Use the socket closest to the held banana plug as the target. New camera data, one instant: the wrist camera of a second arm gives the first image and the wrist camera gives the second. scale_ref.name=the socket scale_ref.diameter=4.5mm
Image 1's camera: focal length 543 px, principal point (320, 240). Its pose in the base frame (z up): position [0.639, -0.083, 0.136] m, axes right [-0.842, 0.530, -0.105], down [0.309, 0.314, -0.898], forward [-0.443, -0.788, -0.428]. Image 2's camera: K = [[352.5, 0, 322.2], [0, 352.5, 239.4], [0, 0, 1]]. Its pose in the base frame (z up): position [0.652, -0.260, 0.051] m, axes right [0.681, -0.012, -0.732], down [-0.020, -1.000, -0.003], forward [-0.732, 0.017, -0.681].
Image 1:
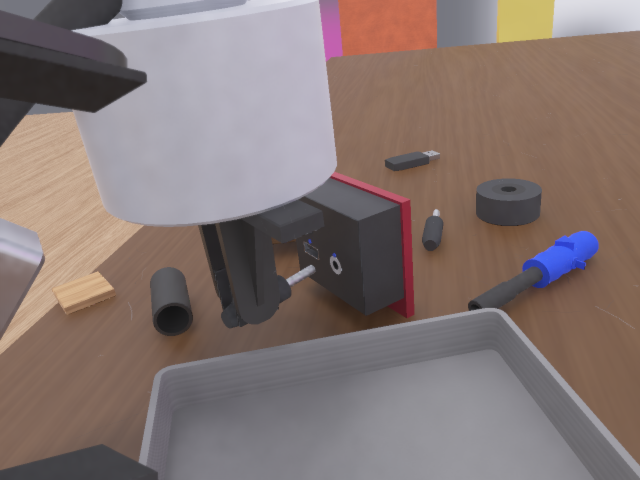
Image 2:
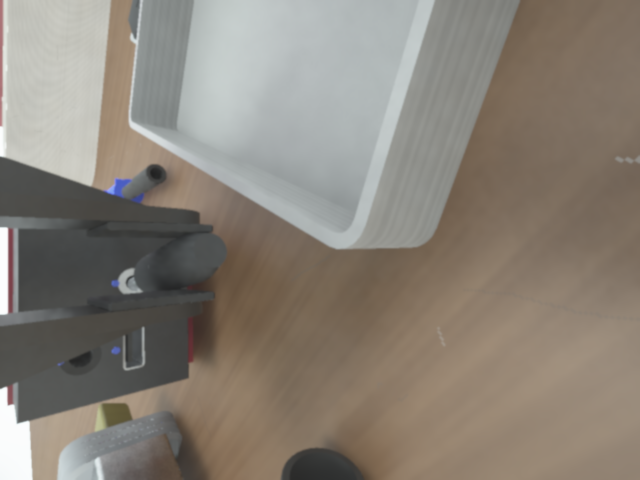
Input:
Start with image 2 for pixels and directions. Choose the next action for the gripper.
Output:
Swing the held banana plug's rear end 11° down in the image, pivoting on its tip. Shift the held banana plug 2.8 mm right. Then slide it straight in.
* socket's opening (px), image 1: (335, 265)
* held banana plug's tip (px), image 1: (313, 268)
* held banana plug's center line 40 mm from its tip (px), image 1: (242, 311)
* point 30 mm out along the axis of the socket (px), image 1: (278, 288)
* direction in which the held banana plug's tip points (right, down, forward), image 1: [0.71, -0.40, 0.59]
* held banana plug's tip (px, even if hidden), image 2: (134, 284)
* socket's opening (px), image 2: (133, 282)
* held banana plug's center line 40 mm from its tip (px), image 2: (193, 257)
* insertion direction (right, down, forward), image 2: [-0.68, 0.04, 0.73]
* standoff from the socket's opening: 11.9 mm
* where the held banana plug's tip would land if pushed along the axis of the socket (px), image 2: (123, 282)
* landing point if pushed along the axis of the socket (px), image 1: (335, 259)
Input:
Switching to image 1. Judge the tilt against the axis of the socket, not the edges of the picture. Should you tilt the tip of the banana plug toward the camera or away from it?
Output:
toward
